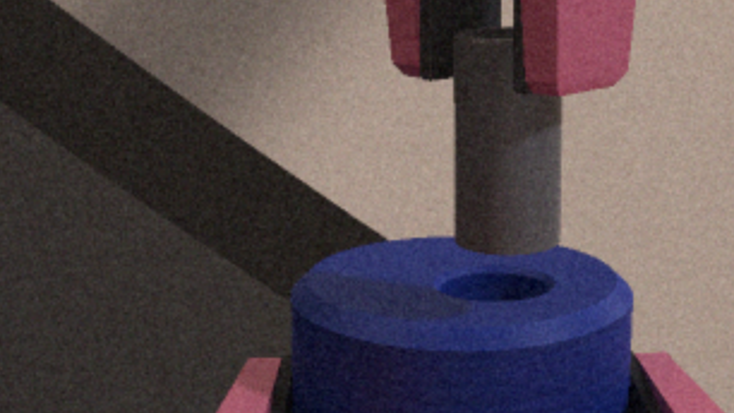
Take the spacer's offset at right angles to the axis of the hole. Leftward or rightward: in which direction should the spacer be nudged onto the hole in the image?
Leftward
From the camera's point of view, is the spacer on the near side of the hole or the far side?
The near side.
